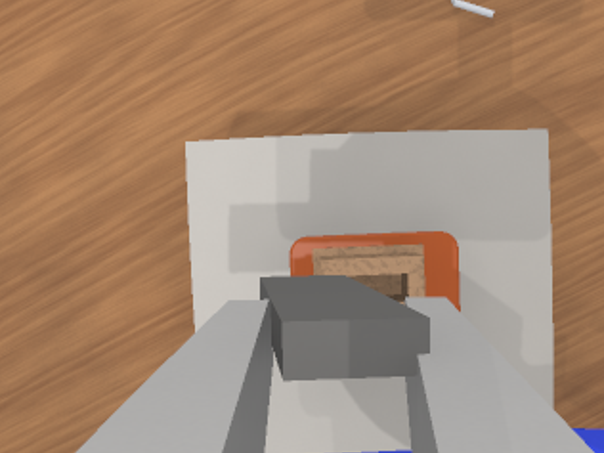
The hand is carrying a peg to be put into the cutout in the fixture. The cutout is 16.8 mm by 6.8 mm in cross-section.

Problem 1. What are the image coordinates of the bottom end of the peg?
(302, 292)

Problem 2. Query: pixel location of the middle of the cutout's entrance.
(373, 289)

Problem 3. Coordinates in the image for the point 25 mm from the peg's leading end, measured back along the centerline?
(314, 304)

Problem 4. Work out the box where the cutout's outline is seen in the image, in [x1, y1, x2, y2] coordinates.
[337, 273, 408, 304]

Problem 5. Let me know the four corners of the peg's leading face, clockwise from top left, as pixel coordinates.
(259, 276), (344, 274), (344, 308), (260, 310)

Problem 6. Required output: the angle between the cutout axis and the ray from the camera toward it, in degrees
6

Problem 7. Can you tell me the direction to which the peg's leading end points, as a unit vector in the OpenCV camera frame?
[-0.19, -0.14, 0.97]

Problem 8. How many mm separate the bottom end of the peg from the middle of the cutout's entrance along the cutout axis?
Hard to tell when looking along the axis: probably 30 to 53 mm. A side view would help.

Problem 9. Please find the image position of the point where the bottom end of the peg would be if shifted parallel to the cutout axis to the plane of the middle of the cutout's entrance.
(306, 278)

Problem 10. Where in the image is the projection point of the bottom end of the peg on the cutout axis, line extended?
(383, 305)

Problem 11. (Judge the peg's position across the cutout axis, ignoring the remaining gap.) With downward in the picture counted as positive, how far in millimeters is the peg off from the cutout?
-2.6 mm

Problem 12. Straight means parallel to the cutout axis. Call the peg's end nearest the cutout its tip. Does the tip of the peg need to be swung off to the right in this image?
Yes.

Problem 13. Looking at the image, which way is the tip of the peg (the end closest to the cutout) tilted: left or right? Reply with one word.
left

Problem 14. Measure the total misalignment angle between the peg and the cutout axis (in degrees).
6
